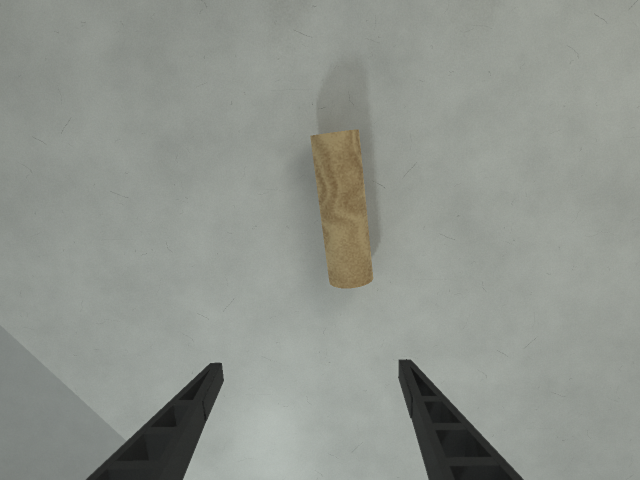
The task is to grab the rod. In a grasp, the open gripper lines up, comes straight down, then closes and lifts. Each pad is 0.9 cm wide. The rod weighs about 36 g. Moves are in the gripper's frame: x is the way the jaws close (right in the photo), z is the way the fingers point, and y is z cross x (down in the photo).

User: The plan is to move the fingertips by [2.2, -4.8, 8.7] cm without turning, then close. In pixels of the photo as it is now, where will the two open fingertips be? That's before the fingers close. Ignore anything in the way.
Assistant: [288, 219] and [409, 216]

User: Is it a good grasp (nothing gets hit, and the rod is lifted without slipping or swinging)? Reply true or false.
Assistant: true
